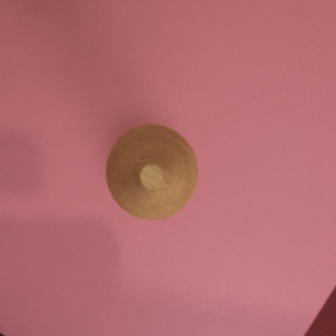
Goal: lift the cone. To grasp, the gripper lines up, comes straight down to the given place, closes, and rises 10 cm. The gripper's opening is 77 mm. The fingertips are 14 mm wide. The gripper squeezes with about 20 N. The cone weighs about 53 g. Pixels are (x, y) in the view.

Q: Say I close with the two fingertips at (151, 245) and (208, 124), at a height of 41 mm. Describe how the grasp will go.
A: A finger catches its edge, and pushes it aside.
